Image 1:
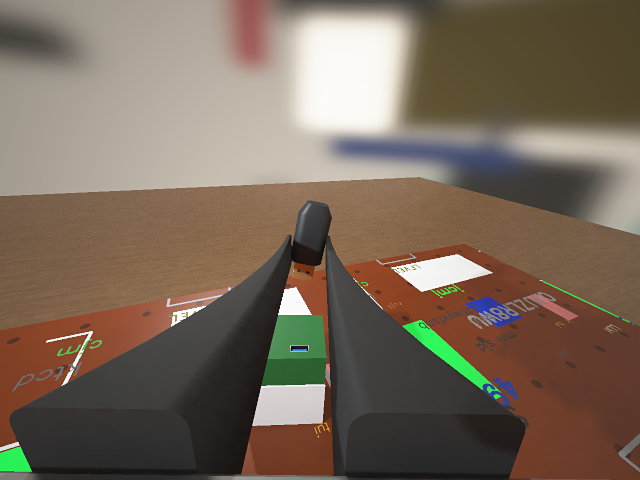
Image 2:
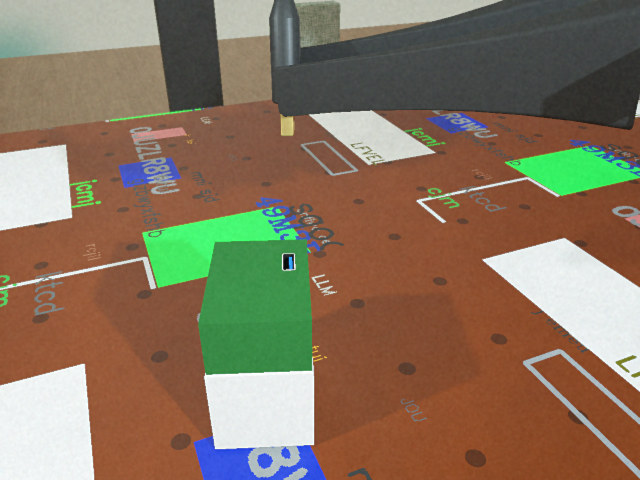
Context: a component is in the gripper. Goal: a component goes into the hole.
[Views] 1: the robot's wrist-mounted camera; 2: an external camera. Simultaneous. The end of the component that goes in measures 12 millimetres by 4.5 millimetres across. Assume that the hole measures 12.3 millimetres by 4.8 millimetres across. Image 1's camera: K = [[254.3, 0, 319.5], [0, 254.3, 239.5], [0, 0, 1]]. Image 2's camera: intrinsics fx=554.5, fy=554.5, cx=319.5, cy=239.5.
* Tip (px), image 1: (301, 277)
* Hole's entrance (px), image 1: (299, 348)
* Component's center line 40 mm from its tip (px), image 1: (315, 215)
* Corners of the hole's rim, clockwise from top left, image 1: (290, 345), (308, 345), (308, 350), (290, 351)
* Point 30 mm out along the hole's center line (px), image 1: (299, 314)
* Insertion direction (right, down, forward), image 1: [-0.04, 0.91, 0.41]
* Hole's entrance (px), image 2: (288, 261)
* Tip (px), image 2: (288, 132)
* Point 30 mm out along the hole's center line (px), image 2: (286, 201)
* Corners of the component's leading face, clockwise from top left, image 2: (283, 129), (294, 129), (293, 135), (281, 135)
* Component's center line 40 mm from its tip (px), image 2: (284, 20)
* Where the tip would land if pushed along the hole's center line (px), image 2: (291, 260)
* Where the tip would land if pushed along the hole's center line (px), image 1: (300, 349)
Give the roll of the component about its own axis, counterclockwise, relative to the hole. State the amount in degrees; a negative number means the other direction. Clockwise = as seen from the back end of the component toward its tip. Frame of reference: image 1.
-4
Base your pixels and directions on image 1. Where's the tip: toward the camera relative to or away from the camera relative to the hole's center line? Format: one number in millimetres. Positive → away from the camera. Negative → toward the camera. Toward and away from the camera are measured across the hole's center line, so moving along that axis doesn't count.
-1
